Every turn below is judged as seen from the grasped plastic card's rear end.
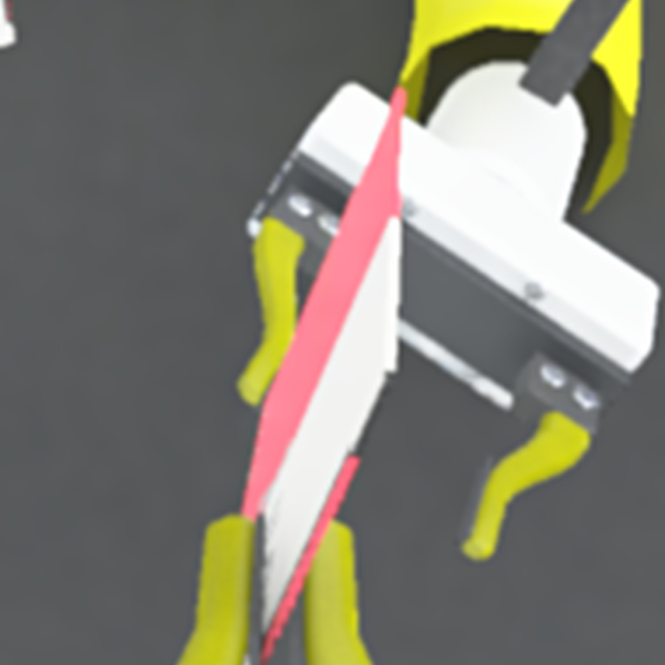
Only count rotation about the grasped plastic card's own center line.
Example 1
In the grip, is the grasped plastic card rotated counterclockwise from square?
No
